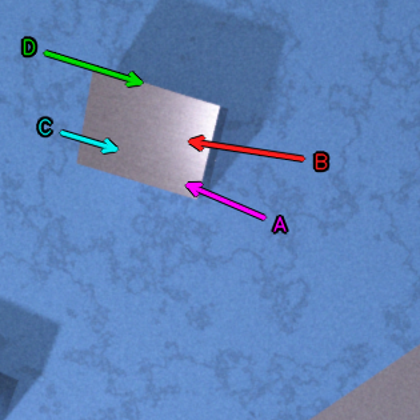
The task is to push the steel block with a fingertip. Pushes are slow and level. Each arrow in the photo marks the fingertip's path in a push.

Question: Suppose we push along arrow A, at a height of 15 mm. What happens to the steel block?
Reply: It slides, and turns clockwise by about 10° (seen from above).
